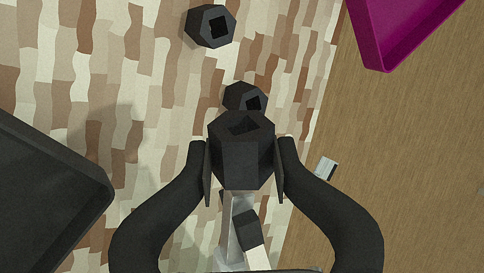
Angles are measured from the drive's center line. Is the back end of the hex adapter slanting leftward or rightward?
It slants leftward.
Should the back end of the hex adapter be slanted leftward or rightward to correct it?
It should be slanted rightward.
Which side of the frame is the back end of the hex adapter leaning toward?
Left
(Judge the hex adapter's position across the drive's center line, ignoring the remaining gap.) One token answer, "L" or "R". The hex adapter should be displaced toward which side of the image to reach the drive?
L
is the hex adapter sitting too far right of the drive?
yes
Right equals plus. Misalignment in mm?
1 mm
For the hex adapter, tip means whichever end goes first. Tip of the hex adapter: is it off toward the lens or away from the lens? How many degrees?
Away from the lens, 4°
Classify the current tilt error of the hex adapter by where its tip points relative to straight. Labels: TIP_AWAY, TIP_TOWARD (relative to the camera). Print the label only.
TIP_AWAY
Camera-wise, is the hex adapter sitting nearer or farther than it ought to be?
nearer
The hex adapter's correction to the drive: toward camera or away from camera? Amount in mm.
Away from camera, 2 mm.
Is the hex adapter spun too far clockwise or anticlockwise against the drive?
anticlockwise
